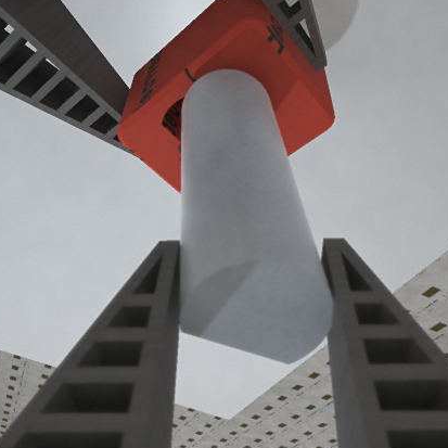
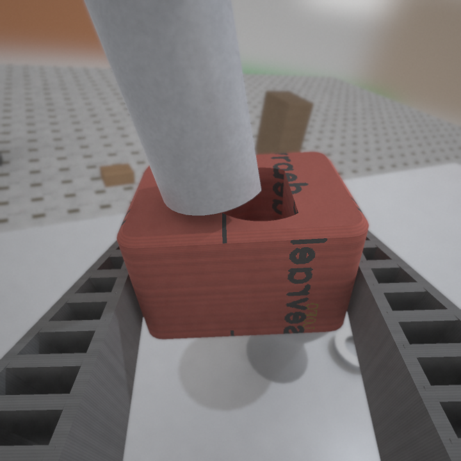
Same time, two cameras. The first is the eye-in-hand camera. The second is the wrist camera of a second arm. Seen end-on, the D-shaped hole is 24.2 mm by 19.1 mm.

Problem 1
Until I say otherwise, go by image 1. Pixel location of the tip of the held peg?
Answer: (226, 114)
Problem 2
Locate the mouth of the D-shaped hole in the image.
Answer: (204, 133)
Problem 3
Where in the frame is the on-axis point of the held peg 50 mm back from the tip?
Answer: (242, 223)
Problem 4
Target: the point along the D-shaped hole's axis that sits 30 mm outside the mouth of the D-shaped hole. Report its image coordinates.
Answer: (198, 202)
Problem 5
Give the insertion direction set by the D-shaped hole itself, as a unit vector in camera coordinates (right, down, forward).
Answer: [0.01, -0.72, 0.70]
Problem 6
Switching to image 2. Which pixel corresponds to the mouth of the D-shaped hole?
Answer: (260, 191)
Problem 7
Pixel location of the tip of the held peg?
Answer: (214, 182)
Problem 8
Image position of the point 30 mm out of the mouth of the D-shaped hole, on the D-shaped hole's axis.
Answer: (261, 43)
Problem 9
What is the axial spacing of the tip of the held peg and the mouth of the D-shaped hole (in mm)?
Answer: 4.2 mm
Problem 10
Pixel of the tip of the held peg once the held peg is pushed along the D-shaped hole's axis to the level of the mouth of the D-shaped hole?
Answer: (215, 198)
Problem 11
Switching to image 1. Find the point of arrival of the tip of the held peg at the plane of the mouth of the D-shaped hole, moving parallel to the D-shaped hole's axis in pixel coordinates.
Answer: (227, 106)
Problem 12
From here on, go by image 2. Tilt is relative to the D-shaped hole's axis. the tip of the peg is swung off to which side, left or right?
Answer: right
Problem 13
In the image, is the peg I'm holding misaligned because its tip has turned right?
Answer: Yes
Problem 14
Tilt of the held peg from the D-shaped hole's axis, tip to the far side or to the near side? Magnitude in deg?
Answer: far side, 2°
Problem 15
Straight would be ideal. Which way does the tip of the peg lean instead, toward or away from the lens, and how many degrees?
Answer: Away from the lens, 2°
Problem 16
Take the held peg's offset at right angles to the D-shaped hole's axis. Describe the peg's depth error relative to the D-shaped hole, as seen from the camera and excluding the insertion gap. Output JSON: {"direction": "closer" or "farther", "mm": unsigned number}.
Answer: {"direction": "closer", "mm": 2.5}
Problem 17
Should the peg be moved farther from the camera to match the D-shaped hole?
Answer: Yes
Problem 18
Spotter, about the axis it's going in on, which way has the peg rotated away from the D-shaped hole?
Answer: Counterclockwise
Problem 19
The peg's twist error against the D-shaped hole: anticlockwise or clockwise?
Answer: The twist error is anticlockwise.
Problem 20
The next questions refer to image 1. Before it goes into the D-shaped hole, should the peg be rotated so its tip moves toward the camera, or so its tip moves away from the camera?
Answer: It should be rotated so its tip moves toward the camera.
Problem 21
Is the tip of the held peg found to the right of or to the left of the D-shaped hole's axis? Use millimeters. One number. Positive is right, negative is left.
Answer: 5.6
